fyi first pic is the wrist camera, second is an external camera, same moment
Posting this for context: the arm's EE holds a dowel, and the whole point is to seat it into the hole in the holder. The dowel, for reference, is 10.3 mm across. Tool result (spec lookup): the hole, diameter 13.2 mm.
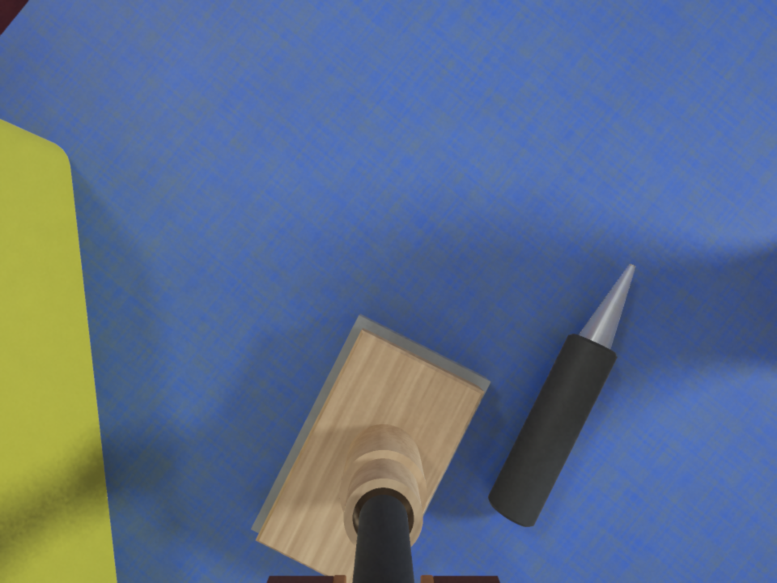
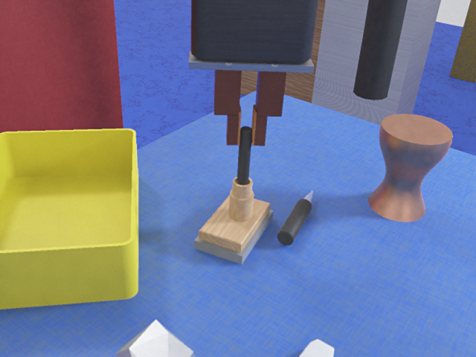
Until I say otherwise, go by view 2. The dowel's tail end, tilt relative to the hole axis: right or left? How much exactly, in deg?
0°
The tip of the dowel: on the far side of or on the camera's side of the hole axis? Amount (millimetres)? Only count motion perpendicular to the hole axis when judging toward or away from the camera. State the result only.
Far side, 0.5 mm
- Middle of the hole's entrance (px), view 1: (383, 518)
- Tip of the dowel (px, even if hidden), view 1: (383, 516)
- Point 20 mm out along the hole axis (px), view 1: (383, 571)
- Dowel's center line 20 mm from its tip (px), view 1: (383, 569)
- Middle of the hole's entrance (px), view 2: (242, 181)
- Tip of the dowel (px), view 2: (242, 180)
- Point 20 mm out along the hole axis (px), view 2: (243, 161)
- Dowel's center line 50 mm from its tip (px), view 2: (246, 128)
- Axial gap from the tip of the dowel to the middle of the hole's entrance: 0.2 mm
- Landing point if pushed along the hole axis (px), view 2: (242, 180)
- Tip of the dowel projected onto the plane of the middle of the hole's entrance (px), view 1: (383, 516)
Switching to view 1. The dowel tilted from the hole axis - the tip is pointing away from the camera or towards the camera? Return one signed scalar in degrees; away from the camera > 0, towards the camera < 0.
0
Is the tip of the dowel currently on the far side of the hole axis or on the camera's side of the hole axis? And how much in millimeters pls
Camera's side, 0.5 mm
